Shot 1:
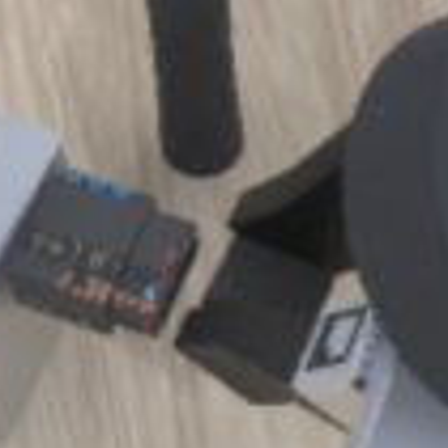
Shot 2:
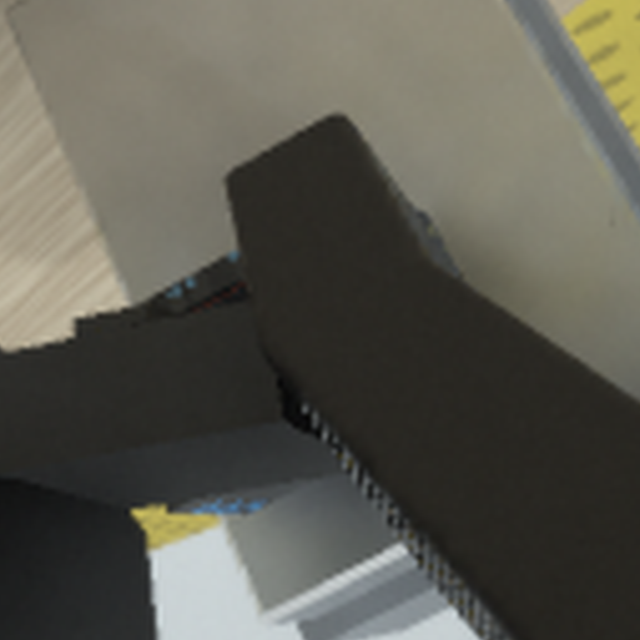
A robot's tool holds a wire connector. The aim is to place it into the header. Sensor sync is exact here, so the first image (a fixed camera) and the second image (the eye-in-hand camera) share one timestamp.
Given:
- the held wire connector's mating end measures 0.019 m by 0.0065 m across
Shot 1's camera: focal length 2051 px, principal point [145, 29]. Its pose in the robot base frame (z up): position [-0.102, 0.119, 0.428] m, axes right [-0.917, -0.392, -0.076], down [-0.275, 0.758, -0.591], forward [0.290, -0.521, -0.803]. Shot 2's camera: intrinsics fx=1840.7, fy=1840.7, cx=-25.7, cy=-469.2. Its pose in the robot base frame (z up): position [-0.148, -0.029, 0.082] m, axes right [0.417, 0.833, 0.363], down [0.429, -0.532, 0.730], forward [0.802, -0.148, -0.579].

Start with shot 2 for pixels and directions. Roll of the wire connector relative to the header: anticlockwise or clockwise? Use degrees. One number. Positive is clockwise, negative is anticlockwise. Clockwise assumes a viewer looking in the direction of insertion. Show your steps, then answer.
Across its leading end, its midline runs from [239, 390] to [254, 489]
Matched to the header, that would run from [228, 394] to [266, 486]
So it's rolled about 16° clockwise
So: 16
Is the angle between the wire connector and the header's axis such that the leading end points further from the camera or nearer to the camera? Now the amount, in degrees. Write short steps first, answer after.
If it were straight, the wire connector would be seen about 17° from end-on
It's seen about 21° from end-on
Its tail end leans 21 - 17 = 4° further from the camera, so its leading end points nearer to the camera
So: 4° nearer
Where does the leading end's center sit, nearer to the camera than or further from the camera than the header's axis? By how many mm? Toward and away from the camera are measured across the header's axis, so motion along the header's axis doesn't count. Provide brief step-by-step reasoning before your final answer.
Shot 2: leading end at [246, 439], header at [233, 335]
Shot 1: leading end at [215, 275], header at [178, 281]
Let g be the gap along the axis, d the offset away from shot 2's camera, and s the offset downward in shot 2
s ≈ 6.9 mm
In shot 2 it looks -2.2 mm out along the axis: 0.31 g + 0.95 d - 0.07 s = -2.2
In shot 1 it looks 6.8 mm out along the axis: 0.97 g + 0.21 d - 0.12 s = 6.8
Solving: g = 8.9 mm, d = -4.7 mm
So: 4.7 mm nearer
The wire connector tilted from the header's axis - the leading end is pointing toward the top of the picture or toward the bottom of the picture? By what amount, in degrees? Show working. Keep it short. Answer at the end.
Leading end at [246, 439]
20 mm back along its center line: [136, 395]
If it were straight, that would be at [151, 428]
The difference has a component of 29.7 px toward the top of the picture
At about 17.44 px/mm, that's 29.7 / 17.44 = 1.7 mm
Its tail end leans asin(1.7 / 20) = 5° that way, so its leading end points toward the bottom of the picture
So: 5° down
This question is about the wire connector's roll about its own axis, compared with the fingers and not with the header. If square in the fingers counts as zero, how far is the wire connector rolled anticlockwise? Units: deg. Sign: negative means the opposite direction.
-16
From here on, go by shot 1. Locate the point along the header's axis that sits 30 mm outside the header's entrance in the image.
[313, 326]
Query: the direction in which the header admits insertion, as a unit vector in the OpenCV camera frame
[-0.92, -0.27, 0.29]
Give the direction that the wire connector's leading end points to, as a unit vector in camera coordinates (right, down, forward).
[-0.92, -0.33, 0.20]
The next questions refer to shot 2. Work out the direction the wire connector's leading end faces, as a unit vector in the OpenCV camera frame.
[0.46, 0.50, 0.73]
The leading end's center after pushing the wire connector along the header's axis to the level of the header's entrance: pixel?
[281, 443]
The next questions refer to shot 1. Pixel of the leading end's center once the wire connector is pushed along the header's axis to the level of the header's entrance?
[175, 261]
